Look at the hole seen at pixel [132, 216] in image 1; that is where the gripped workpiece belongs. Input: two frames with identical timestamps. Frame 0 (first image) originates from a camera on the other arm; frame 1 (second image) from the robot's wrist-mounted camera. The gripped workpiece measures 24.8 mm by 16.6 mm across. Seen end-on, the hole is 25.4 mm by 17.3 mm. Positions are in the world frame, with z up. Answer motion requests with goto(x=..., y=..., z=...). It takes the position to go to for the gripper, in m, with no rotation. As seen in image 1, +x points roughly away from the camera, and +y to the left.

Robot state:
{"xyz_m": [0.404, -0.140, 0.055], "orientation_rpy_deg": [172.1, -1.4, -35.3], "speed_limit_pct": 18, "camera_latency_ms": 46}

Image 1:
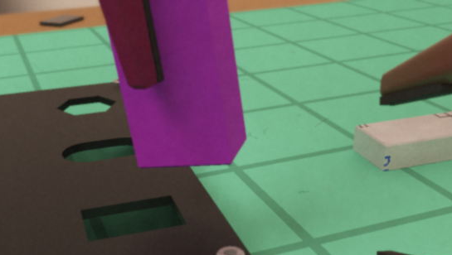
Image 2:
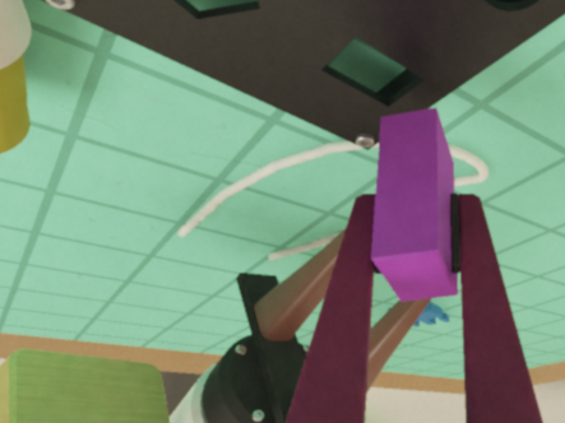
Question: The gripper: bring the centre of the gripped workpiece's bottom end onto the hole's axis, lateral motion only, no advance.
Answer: goto(x=0.400, y=-0.123, z=0.055)
